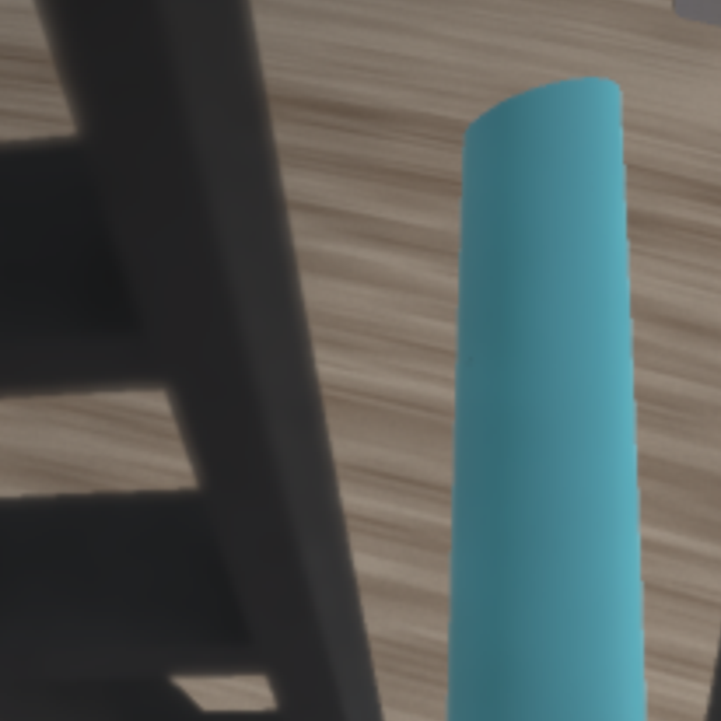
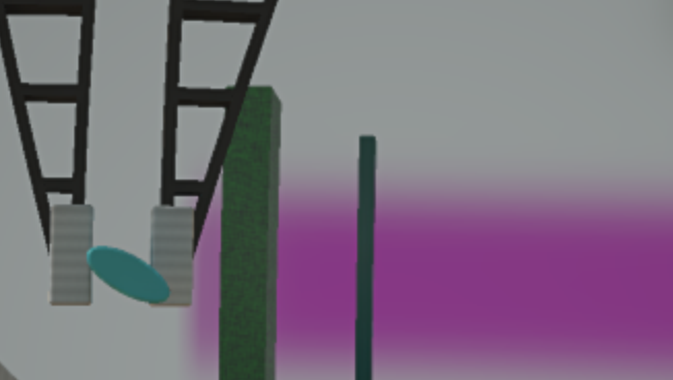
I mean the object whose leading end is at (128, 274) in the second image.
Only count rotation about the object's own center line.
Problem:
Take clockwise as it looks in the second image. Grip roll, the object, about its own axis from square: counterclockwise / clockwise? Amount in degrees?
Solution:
clockwise, 28°
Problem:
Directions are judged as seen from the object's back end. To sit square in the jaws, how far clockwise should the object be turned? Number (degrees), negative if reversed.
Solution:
28
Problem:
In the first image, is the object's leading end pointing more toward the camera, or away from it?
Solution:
away
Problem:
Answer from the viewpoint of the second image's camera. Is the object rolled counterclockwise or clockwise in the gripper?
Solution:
clockwise
